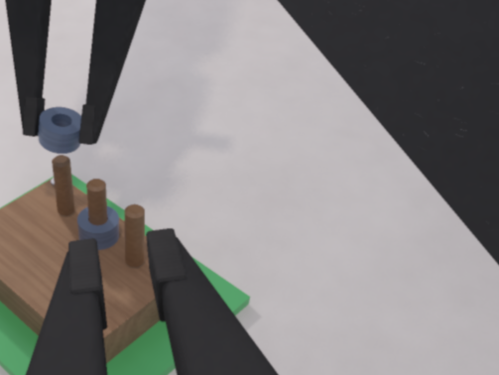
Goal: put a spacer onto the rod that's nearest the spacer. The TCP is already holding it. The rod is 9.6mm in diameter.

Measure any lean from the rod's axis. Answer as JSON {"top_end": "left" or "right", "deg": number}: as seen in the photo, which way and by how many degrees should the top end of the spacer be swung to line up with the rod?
{"top_end": "left", "deg": 9}

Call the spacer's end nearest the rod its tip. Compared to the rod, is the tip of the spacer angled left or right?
Left.

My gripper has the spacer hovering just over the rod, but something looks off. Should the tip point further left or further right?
Further right.

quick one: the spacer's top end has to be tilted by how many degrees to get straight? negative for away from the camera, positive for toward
-3°
